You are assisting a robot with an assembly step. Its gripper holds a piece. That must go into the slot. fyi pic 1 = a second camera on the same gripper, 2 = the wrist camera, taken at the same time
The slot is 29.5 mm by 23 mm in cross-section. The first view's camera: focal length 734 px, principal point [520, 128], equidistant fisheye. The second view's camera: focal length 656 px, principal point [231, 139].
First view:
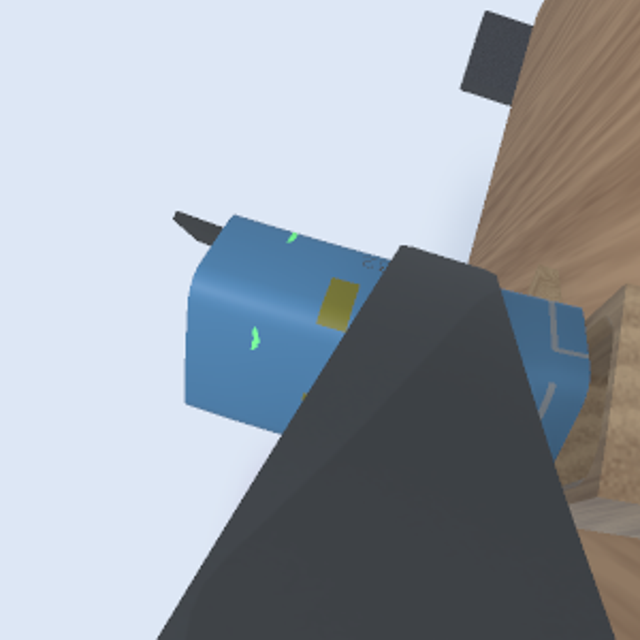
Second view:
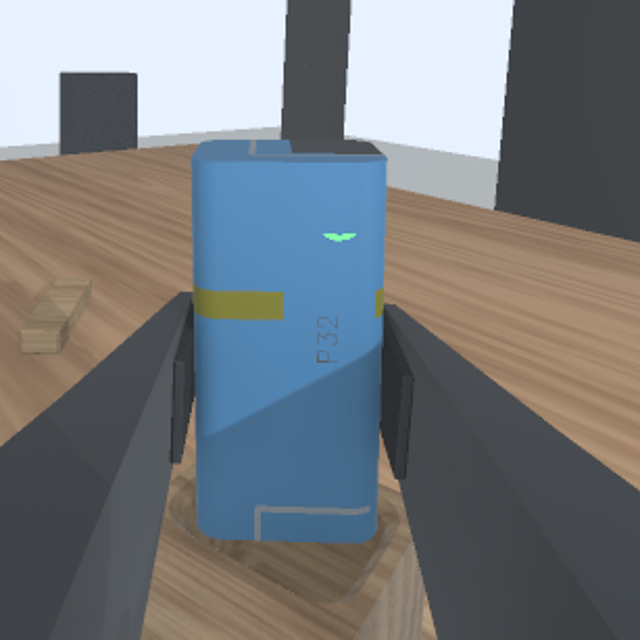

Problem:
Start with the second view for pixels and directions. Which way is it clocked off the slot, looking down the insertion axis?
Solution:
Counterclockwise
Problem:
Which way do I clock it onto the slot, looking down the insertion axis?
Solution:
Clockwise
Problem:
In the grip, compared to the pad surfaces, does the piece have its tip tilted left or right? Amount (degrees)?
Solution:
3° right
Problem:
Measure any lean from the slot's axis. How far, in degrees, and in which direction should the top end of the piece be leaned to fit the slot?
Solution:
2° to the right
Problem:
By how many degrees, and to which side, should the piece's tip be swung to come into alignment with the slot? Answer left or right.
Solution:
2 degrees, left
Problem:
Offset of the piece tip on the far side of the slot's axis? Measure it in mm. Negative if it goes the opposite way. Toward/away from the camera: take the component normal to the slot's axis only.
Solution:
2.0
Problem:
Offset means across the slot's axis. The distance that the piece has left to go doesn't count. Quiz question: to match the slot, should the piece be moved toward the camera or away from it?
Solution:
Toward it
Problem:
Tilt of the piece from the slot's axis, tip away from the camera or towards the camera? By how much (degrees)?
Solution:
0°
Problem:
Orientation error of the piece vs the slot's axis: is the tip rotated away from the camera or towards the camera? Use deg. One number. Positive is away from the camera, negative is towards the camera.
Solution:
0
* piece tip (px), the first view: [557, 402]
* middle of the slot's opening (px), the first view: [567, 413]
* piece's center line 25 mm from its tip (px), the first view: [406, 367]
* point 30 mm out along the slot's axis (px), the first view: [385, 365]
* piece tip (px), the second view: [284, 492]
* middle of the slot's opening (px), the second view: [283, 510]
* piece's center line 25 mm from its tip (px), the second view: [285, 350]
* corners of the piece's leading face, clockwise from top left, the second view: [206, 451], [360, 454], [381, 544], [193, 538]
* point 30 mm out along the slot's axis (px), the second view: [292, 336]
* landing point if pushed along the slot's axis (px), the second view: [284, 501]
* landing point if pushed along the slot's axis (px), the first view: [566, 404]
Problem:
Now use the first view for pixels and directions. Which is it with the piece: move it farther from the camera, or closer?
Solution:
Move it closer to the camera, 1.4 mm.
